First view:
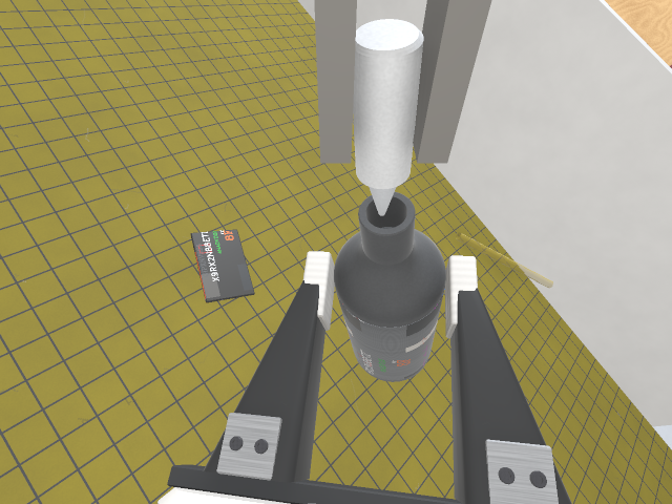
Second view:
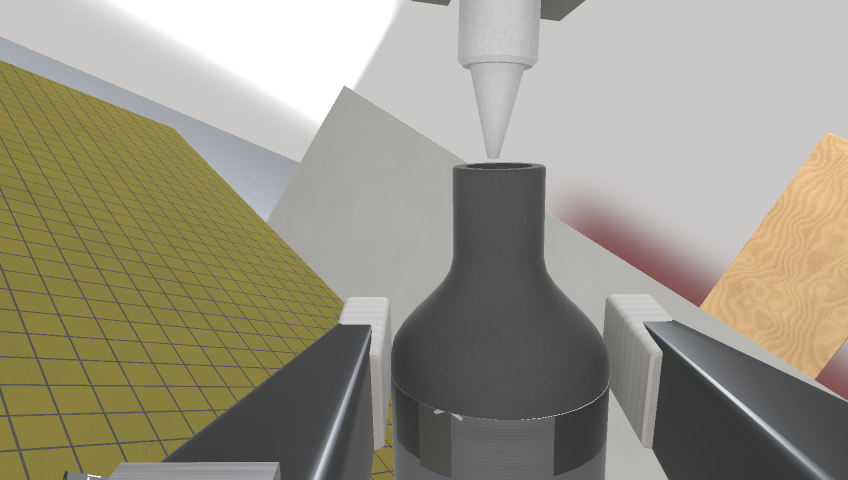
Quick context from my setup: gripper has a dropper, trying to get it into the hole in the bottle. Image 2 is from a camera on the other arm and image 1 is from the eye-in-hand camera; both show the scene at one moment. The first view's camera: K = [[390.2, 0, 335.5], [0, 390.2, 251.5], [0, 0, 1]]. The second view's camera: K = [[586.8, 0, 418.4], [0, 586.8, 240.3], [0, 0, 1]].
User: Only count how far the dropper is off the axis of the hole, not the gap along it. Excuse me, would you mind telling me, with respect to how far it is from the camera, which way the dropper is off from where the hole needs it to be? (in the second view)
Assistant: Too near the camera

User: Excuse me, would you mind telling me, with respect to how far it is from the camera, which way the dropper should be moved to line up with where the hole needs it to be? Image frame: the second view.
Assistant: Farther from the camera
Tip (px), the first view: (381, 213)

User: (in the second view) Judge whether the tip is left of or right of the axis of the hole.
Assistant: Left

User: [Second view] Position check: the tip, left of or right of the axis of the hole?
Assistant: Left
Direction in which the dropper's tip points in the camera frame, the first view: [0.08, 0.59, 0.81]

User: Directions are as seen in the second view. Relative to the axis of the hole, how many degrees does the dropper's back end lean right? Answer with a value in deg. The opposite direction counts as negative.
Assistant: 2

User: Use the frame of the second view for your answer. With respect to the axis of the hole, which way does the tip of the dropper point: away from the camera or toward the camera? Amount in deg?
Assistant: 4 deg toward

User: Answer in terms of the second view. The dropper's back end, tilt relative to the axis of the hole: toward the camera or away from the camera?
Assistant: Away
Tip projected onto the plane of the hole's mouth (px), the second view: (493, 166)
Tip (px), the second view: (493, 158)
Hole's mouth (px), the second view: (498, 165)
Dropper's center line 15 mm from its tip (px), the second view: (496, 79)
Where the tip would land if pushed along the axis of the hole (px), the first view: (382, 216)
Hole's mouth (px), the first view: (386, 211)
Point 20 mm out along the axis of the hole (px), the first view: (384, 167)

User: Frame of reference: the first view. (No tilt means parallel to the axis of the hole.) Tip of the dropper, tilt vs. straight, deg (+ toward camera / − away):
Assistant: 3°

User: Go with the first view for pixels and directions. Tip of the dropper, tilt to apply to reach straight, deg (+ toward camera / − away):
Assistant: -3°
